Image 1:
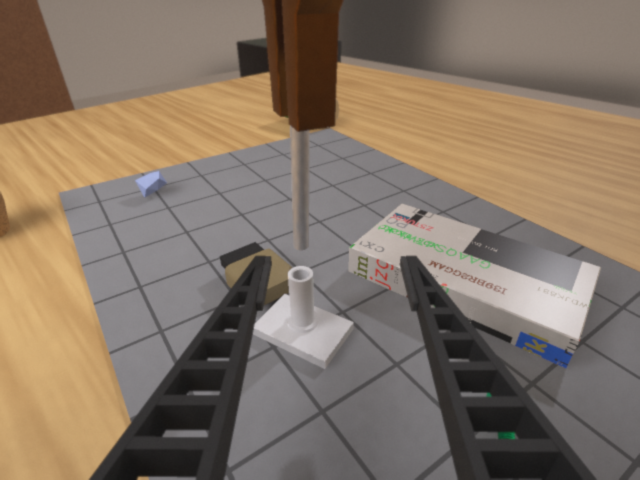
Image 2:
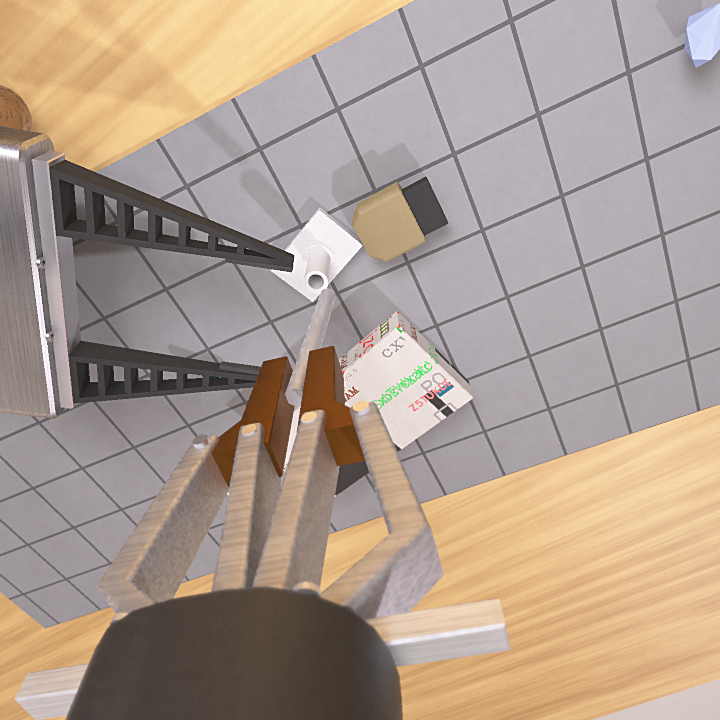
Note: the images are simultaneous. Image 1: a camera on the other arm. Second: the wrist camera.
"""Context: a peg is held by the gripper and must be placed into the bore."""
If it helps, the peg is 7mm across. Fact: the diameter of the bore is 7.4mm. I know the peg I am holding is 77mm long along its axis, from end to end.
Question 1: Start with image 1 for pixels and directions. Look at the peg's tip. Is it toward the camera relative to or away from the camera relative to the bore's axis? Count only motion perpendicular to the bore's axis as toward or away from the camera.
away
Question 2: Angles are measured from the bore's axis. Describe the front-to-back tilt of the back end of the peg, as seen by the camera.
Leaning toward the camera
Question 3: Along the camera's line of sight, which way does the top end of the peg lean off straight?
Toward the camera
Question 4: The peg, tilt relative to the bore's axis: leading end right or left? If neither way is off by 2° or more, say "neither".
neither
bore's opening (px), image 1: (300, 273)
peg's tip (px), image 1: (301, 245)
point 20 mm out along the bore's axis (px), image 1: (298, 236)
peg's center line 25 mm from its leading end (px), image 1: (300, 197)
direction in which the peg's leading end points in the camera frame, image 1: [-0.03, 0.78, 0.62]
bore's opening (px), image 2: (315, 282)
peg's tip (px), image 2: (328, 295)
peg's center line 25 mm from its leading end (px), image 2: (319, 322)
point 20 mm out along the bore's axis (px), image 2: (312, 301)
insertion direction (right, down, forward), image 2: [0.00, -0.51, 0.86]
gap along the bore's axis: 11.1 mm
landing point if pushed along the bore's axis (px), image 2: (329, 285)
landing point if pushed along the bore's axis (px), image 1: (302, 265)
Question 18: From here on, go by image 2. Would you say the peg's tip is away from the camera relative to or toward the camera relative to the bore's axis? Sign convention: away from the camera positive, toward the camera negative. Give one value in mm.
0.4
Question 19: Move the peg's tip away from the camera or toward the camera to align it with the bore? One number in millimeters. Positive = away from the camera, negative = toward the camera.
-0.4
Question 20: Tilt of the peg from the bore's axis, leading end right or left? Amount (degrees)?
right, 5°
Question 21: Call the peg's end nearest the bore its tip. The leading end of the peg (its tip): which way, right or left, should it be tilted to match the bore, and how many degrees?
Left, 5°
